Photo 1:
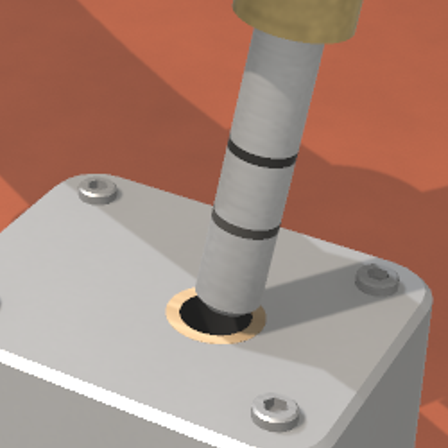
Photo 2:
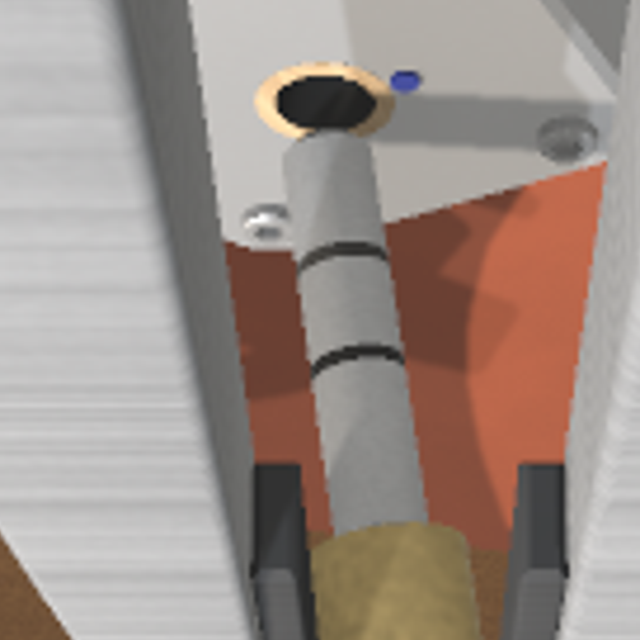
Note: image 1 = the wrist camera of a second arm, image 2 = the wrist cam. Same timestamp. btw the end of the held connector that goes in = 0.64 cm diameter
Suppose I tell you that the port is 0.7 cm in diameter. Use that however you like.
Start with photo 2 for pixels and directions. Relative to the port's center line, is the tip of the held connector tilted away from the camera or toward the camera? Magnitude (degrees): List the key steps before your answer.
If it were straight, the held connector would be seen about 58° from end-on
It's seen about 61° from end-on
Its tail end leans 61 - 58 = 3° away from the camera, so its tip points toward the camera
Answer: 3 degrees toward
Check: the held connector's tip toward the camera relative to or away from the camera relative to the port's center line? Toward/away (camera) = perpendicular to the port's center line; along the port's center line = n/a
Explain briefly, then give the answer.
Photo 2: tip at [324, 145], port at [325, 103]
Photo 1: tip at [226, 302], port at [215, 314]
Let g be the gap along the axis, d the offset away from photo 2's camera, and s the offset to the right in photo 2
s ≈ 0.0 mm
In photo 2 it looks 2.8 mm out along the axis: 0.84 g + 0.54 d = 2.8
In photo 1 it looks 1.2 mm out along the axis: 0.82 g - 0.46 d + 0.33 s = 1.2
Solving: g = 2.3 mm, d = 1.6 mm
Answer: away
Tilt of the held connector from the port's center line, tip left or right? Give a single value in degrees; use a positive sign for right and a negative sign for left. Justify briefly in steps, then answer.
Tip at [324, 145]
30 mm back along its center line: [385, 553]
If it were straight, that would be at [320, 549]
The difference has a component of 65.3 px right
At about 15.17 px/mm, that's 65.3 / 15.17 = 4.3 mm
Its tail end leans asin(4.3 / 30) = 8° that way, so its tip points left
Answer: -8
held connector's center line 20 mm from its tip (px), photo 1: [269, 117]
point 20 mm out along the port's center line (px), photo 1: [226, 132]
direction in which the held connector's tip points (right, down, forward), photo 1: [-0.14, 0.91, 0.39]
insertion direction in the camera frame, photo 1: [0.01, 0.91, 0.41]
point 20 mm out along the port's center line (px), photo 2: [321, 367]
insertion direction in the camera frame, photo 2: [0.00, -0.96, 0.29]
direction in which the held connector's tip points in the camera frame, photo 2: [-0.14, -0.96, 0.24]
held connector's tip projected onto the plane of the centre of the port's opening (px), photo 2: [325, 116]
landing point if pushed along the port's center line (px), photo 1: [224, 322]
